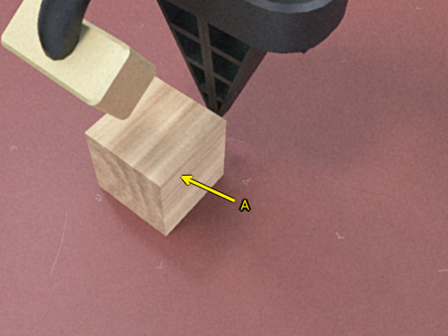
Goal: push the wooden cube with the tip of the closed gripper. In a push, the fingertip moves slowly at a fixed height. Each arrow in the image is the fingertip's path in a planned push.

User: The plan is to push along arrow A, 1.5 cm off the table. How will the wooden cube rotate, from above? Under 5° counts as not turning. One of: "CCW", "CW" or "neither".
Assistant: neither
